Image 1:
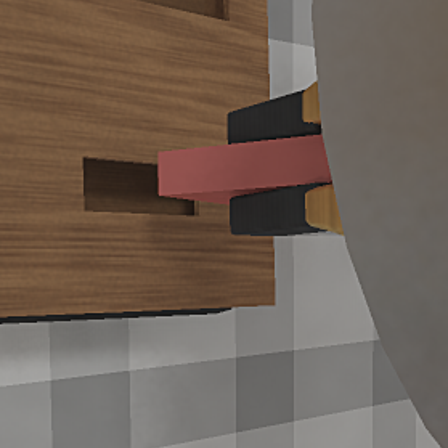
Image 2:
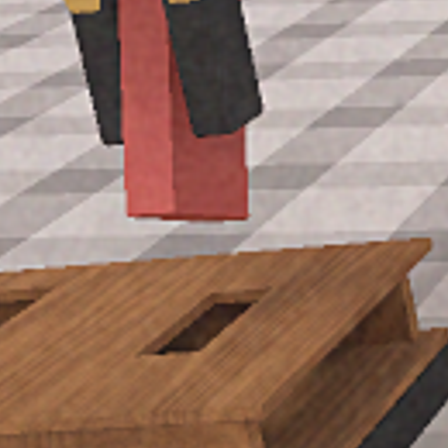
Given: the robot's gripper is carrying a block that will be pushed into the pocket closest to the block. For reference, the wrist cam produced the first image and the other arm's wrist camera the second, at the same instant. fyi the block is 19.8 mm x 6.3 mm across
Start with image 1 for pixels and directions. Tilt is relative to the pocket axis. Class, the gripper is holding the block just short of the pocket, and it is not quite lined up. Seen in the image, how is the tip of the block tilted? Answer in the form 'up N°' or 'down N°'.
up 6°
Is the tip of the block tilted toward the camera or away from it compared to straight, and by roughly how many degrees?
Toward the camera, 20°
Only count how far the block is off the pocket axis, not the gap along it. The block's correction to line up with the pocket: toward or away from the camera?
Toward
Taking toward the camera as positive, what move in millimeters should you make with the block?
1 mm
